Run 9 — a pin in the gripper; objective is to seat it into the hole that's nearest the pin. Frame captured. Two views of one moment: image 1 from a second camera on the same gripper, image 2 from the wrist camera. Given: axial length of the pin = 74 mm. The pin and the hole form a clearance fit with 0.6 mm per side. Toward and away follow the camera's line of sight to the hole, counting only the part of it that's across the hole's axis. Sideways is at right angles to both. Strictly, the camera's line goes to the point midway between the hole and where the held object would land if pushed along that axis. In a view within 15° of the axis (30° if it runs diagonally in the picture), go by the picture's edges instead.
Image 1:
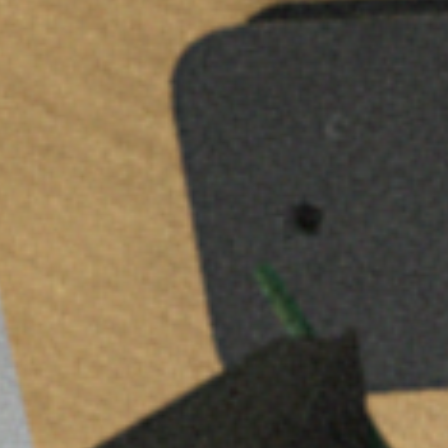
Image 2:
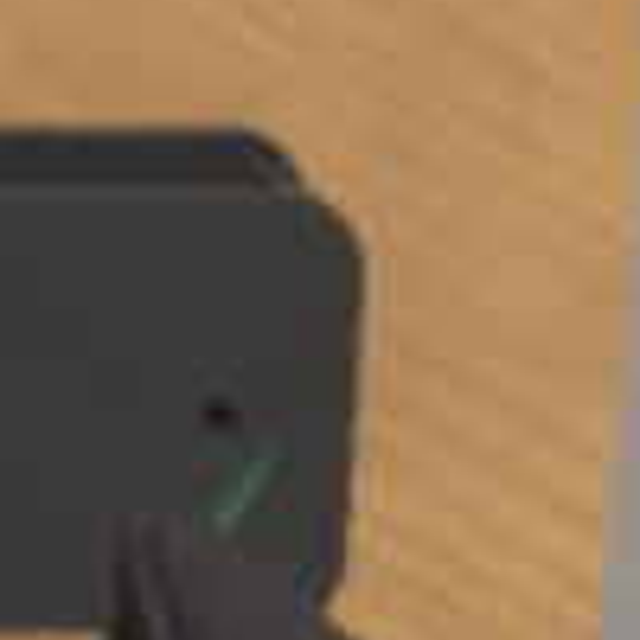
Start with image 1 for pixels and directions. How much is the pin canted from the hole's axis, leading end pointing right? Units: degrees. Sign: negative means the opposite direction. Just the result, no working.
-22.5
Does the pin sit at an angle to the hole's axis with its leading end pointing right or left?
left
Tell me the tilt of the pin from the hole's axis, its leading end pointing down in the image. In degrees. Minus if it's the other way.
-2.9
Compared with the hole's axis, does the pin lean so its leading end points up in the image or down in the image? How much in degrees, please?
2.9 degrees up
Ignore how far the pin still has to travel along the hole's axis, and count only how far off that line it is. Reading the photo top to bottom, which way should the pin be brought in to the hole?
Toward the top
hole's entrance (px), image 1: [306, 218]
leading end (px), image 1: [258, 263]
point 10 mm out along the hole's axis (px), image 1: [286, 241]
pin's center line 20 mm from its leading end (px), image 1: [299, 327]
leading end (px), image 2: [275, 441]
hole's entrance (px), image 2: [219, 423]
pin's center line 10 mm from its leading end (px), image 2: [248, 476]
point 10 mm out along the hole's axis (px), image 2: [237, 465]
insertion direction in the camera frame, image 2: [0.00, -0.25, 0.97]
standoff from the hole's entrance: 10.0 mm
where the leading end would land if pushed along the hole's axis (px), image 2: [255, 400]
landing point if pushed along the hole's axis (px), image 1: [280, 238]
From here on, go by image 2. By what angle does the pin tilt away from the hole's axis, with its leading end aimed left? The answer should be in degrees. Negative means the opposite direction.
-18.3
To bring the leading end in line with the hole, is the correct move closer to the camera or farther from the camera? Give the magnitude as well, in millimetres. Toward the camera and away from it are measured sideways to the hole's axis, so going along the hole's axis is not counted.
0.6 mm farther
